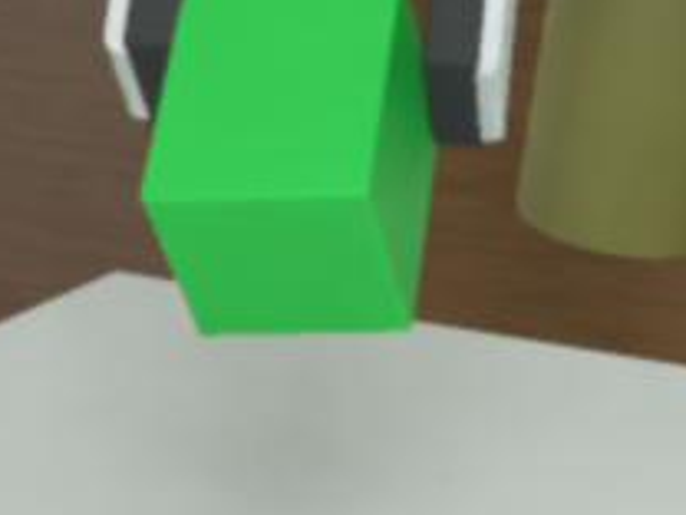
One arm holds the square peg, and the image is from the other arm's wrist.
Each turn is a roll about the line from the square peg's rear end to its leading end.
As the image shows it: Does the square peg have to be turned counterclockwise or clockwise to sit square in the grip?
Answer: clockwise
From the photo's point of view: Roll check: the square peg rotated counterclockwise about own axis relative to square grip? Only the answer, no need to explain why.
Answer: yes
